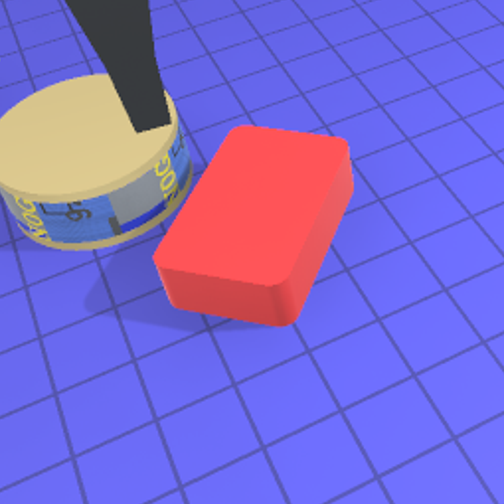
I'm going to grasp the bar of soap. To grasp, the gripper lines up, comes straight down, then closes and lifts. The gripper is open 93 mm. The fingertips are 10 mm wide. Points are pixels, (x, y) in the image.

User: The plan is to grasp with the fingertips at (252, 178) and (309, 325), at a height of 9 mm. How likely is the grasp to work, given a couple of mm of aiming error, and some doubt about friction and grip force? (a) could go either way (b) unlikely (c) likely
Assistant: b
